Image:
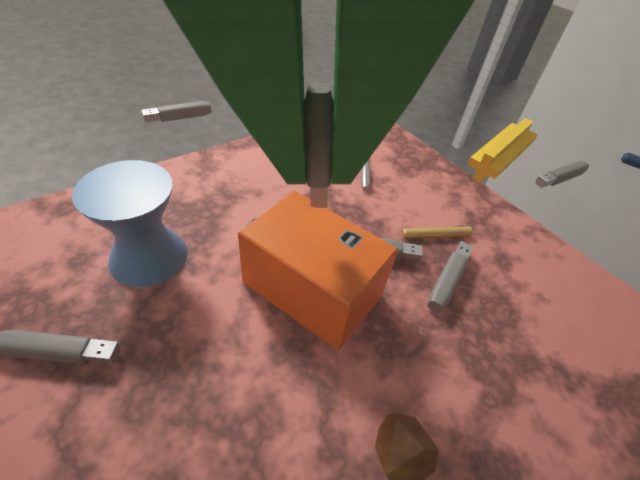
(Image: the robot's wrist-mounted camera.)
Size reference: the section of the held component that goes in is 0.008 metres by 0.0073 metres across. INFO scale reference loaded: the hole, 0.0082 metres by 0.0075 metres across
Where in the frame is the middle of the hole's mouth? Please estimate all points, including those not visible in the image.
(350, 238)
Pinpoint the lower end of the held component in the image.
(318, 202)
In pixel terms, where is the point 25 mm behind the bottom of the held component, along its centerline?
(318, 154)
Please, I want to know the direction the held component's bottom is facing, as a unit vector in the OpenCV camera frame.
[0.00, 0.68, 0.73]
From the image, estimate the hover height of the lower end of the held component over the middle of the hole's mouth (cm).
2.0
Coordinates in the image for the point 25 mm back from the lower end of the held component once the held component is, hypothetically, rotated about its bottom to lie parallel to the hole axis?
(324, 154)
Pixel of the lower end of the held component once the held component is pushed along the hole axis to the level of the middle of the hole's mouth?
(315, 233)
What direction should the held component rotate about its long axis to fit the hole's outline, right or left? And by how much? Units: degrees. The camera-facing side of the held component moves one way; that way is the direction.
37° left
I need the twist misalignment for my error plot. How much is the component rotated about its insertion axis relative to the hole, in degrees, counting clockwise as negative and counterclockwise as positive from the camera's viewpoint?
37°
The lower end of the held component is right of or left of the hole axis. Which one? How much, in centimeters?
1.7 cm left
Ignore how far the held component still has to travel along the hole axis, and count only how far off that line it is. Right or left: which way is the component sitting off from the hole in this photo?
left
